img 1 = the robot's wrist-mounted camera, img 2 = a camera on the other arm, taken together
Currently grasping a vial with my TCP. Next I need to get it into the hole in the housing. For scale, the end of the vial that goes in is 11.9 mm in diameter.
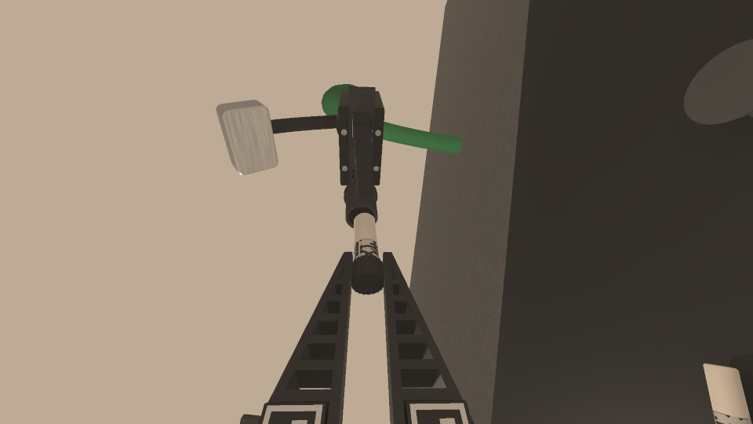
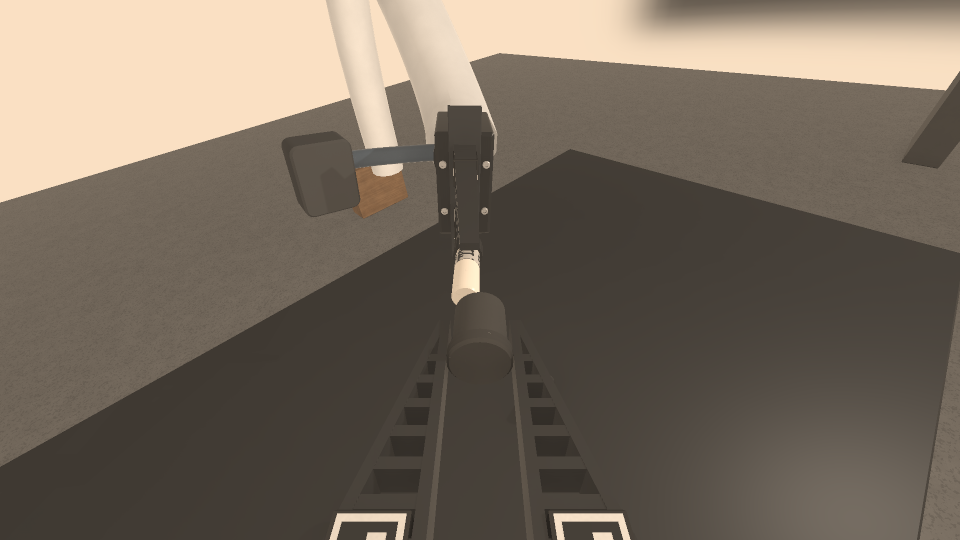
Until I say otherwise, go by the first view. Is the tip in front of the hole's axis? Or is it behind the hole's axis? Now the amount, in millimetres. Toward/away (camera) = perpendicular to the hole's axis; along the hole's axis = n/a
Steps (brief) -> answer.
The first view: tip at (364, 220), hole at (361, 217)
The second view: tip at (465, 298), hole at (480, 311)
Let g be the gap along the axis, d the offset away from the first view's camera, and s the offset to the right in the first view
s ≈ 1.5 mm
In the first view it looks 1.5 mm out along the axis: 0.62 g + 0.78 d - 0.01 s = 1.5
In the second view it looks -6.2 mm across the axis (right is positive): 1.0 d - 0.06 s = -6.2
Solving: g = 10.1 mm, d = -6.1 mm
So: 6.1 mm in front
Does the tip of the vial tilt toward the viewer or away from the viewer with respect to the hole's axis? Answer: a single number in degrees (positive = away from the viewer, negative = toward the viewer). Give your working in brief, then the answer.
Tip at (364, 220)
30 mm back along its center line: (366, 259)
If it were straight, that would be at (366, 259)
The difference has a component of 0.0 px toward the viewer
At about 1.44 px/mm, that's 0.0 / 1.44 = 0.0 mm
Its tail end leans asin(0.0 / 30) = 0° that way
So: 0
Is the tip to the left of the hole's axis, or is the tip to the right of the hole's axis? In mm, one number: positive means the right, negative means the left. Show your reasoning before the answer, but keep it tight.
Tip at (364, 220), hole at (361, 217)
Gap along the axis ≈ 10.0 mm
Pushed straight in, it lands at (363, 209)
Its miss has a component of 2.4 px to the right
Scale that way ≈ 1.66 px/mm
Offset = 2.4 / 1.66 = 1.4 mm
So: 1.4
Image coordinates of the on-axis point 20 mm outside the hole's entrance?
(362, 240)
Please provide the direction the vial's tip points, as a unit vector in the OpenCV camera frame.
[-0.07, -0.60, 0.79]
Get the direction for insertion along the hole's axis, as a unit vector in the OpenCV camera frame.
[-0.07, -0.60, 0.79]
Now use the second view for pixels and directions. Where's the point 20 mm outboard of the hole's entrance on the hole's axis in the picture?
(480, 282)
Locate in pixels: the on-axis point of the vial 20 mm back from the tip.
(466, 271)
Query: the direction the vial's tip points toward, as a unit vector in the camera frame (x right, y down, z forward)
[0.00, 0.56, -0.83]
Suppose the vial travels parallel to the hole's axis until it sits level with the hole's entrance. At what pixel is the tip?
(464, 313)
